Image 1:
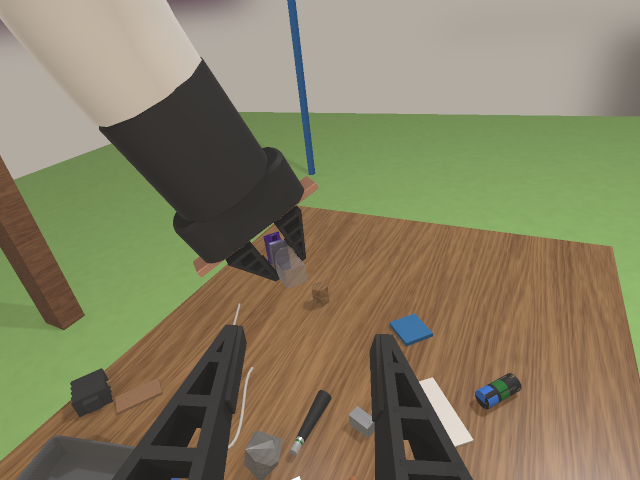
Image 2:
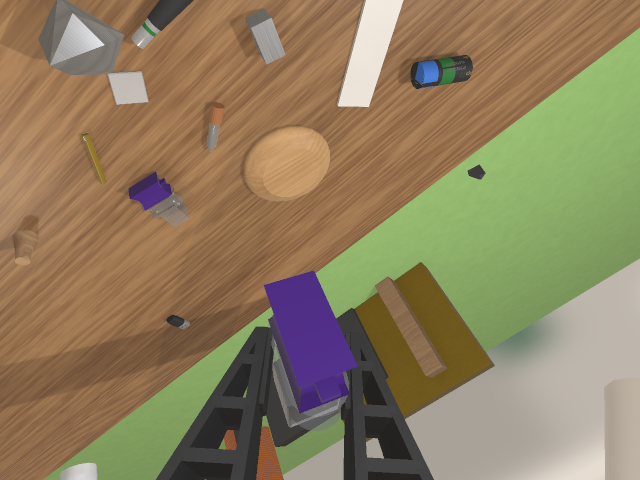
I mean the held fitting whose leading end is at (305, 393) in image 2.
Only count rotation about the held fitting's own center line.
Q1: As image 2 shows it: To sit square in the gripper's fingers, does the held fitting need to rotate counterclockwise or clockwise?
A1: Clockwise
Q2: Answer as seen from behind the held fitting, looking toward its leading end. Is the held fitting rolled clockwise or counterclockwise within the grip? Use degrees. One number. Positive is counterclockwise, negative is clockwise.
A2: +23
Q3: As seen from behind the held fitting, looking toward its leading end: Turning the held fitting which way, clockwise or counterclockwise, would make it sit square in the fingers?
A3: Clockwise
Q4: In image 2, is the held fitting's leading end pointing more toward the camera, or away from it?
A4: Away
